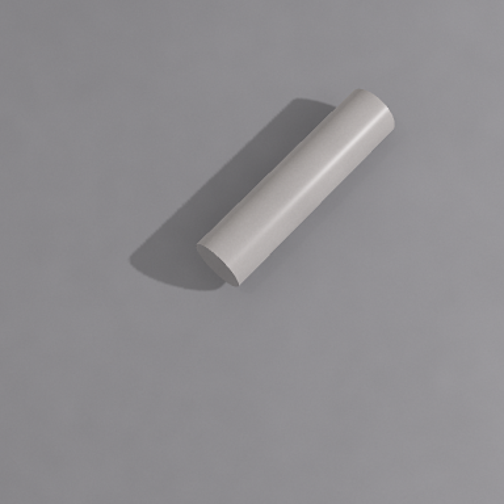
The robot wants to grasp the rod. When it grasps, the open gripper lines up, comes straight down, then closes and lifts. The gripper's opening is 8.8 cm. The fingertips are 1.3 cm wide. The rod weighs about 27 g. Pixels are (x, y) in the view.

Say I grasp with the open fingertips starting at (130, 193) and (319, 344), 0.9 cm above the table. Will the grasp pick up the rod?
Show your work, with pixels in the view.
Way in: clear.
The fingers overlap it by 1.2 cm from their tips.
Width at the pads: 2.0 cm
Once gripped, the pads press on it head-on.
Weight: about 27 g
Center of mass: (297, 185), 4.1 cm horizontally from the middle of where it's gripped
The pads can hold that.
Answer: Yes
